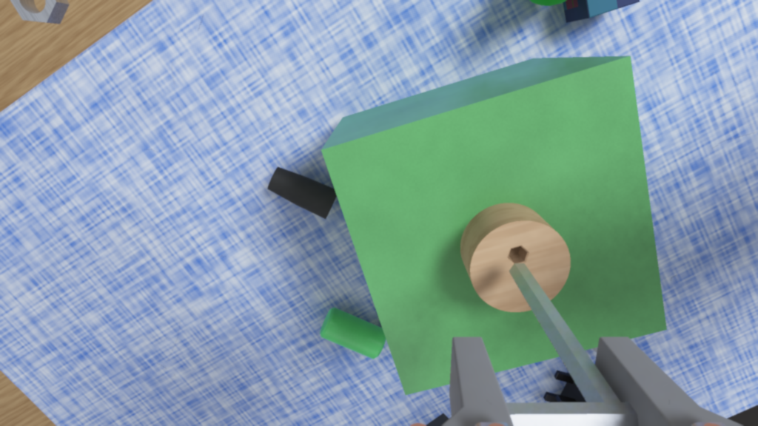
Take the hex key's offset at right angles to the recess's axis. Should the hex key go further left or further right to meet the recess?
right

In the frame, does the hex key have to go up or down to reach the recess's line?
It has to go up in the frame.

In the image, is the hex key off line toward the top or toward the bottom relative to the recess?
Toward the bottom

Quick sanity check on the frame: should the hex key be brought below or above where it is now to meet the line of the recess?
Above

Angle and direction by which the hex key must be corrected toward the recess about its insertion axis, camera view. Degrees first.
17° counterclockwise

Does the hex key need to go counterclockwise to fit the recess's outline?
Yes

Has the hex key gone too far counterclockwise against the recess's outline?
No
